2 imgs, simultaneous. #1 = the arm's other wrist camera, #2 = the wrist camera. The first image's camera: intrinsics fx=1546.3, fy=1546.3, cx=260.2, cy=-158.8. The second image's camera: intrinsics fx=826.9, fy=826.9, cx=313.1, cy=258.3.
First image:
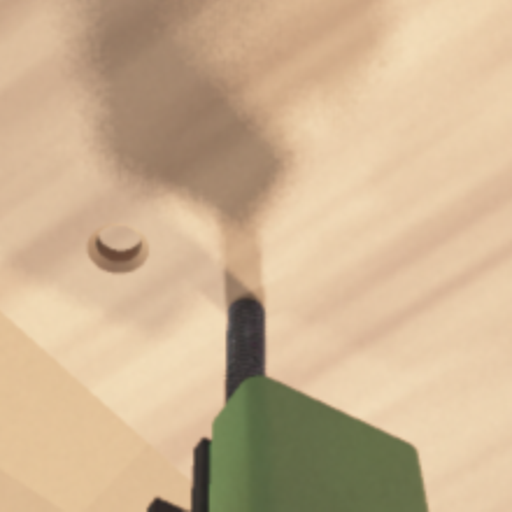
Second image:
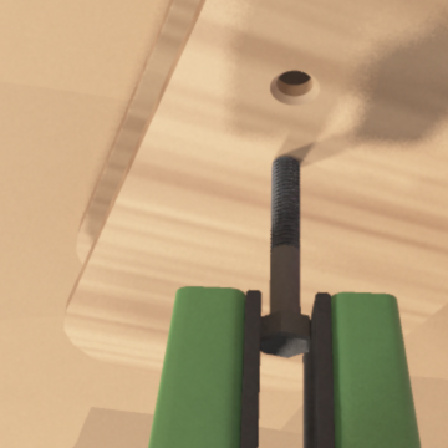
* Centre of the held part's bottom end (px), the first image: [246, 312]
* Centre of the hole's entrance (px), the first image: [118, 248]
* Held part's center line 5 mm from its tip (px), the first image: [245, 360]
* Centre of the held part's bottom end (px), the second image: [285, 164]
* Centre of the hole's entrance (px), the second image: [294, 88]
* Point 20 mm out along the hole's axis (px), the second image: [294, 277]
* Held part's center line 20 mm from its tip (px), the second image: [284, 340]
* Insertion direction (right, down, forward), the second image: [-0.01, -0.85, 0.52]
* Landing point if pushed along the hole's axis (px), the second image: [285, 163]
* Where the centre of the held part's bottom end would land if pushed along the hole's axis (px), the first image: [246, 311]
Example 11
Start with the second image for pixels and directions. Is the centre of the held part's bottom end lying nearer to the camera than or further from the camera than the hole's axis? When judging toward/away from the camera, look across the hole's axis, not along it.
Further
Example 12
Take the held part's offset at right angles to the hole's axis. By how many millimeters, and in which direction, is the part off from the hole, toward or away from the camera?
11.0 mm away from the camera
